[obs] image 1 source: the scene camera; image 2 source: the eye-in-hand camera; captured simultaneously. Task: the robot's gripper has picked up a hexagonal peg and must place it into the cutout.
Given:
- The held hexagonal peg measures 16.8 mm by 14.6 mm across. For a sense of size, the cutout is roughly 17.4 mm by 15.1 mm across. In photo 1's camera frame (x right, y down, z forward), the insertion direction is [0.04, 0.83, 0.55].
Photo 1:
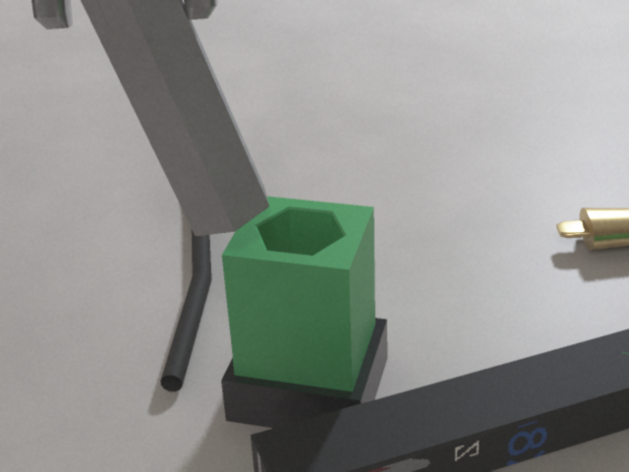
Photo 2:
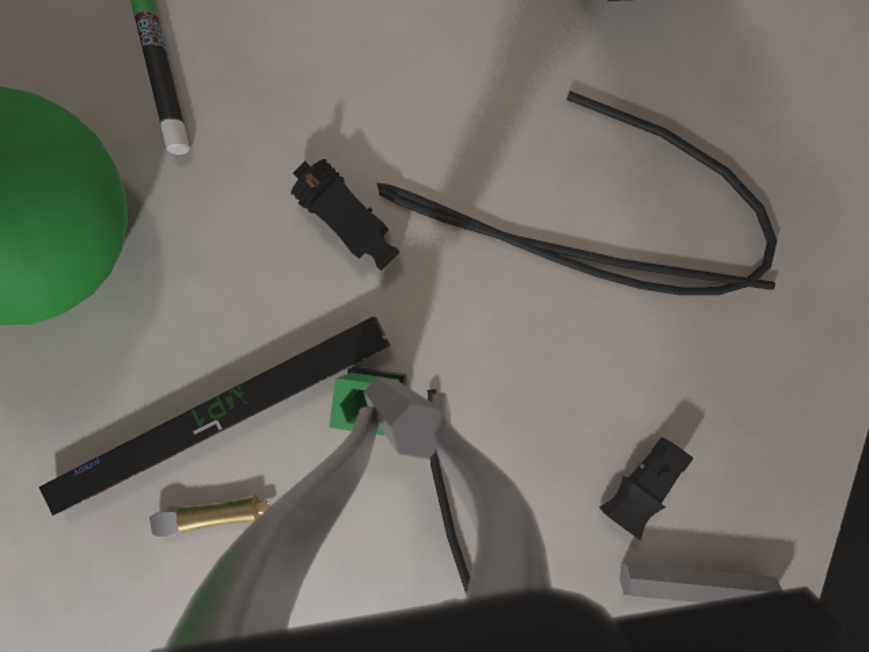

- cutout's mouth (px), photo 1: (300, 230)
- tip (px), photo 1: (231, 212)
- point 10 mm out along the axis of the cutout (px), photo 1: (297, 185)
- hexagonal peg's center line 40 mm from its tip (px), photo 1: (140, 15)
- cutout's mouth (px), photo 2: (359, 406)
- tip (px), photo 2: (383, 395)
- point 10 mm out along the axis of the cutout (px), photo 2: (354, 410)
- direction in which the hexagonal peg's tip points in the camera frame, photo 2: [-0.26, -0.02, 0.97]
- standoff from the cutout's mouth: 7.4 mm
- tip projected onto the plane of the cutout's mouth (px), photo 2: (386, 393)
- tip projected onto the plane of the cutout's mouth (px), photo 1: (234, 245)
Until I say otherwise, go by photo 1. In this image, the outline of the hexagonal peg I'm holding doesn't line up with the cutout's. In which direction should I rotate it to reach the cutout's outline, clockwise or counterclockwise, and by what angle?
Counterclockwise, 6°.
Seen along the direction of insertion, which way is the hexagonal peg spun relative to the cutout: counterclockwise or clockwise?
It's spun clockwise.
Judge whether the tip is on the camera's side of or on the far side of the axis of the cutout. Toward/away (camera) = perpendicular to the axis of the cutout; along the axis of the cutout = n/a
camera's side
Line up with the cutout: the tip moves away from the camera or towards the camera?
away
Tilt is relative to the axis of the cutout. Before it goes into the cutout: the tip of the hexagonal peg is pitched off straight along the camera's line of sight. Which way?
Toward the lens
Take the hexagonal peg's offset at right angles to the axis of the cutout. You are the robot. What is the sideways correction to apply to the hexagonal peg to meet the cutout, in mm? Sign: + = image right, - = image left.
+12.7 mm
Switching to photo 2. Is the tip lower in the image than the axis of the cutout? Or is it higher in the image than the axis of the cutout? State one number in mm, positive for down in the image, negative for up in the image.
-6.1
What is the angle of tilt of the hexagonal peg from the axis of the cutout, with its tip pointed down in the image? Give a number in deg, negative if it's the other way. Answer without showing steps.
-1
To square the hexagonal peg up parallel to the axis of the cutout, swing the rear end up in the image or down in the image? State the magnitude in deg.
up, 1 degree
